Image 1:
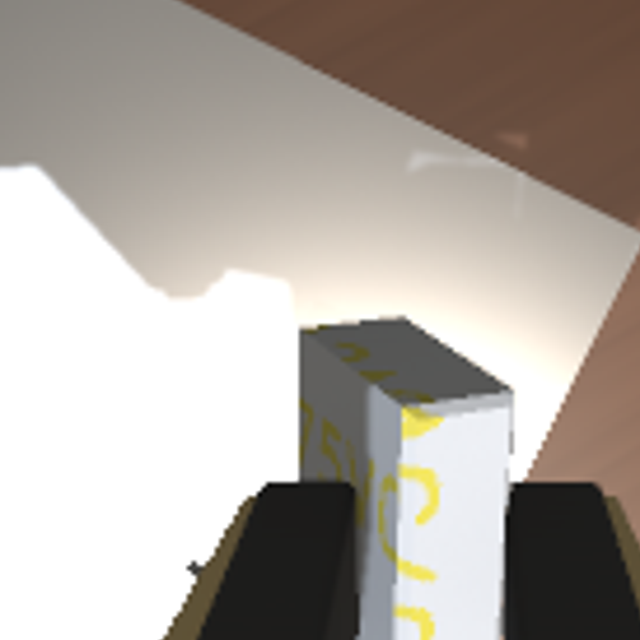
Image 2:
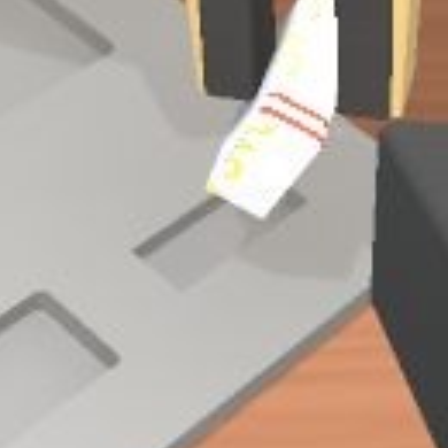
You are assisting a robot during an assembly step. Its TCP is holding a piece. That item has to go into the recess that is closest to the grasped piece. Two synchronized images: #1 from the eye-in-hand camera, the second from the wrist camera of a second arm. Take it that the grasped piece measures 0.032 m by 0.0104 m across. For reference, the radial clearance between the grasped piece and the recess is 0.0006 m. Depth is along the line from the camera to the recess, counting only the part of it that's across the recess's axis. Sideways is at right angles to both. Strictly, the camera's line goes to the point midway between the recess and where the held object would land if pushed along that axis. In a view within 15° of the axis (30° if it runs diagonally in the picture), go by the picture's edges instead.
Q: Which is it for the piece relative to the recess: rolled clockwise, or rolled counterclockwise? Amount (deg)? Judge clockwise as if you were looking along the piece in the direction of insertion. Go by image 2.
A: counterclockwise, 27°

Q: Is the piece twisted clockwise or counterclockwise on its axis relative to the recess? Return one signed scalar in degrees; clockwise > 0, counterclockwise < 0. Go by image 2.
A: -27

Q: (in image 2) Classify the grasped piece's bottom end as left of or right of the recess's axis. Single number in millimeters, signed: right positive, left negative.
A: 2
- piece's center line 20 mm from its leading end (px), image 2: [310, 67]
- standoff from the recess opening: 19 mm

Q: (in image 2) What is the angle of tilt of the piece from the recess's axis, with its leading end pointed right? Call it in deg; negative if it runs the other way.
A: -15

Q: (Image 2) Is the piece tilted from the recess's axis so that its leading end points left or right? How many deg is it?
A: left, 15°
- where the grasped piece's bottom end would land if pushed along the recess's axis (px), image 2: [239, 215]
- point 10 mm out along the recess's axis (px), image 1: [310, 483]
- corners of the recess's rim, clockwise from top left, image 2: [130, 250], [259, 163], [309, 201], [181, 293]

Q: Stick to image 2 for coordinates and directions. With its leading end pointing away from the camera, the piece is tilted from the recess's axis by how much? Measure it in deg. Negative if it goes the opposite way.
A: 8

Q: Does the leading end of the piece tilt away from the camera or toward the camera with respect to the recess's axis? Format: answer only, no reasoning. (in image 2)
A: away
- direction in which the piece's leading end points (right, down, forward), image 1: [-0.48, -0.31, 0.82]
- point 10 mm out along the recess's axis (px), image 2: [232, 184]
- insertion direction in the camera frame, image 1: [-0.23, -0.21, 0.95]
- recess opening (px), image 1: [298, 456]
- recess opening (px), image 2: [222, 225]
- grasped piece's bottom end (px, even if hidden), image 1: [344, 476]
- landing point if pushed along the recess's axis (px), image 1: [317, 424]
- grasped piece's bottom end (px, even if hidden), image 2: [259, 134]
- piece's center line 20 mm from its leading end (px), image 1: [440, 565]

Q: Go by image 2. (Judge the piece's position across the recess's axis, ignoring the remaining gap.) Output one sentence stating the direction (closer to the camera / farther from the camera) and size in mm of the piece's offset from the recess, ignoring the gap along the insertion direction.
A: The piece is 3 mm farther from the camera.

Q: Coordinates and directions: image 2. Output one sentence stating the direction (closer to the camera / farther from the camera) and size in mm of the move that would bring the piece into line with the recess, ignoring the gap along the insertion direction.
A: Move it 3 mm closer to the camera.

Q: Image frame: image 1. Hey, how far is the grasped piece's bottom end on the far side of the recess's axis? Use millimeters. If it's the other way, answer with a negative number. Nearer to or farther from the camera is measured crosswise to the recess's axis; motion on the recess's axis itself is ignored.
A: -2

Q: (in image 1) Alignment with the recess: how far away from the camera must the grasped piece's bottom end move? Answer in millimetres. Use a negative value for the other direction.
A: 2
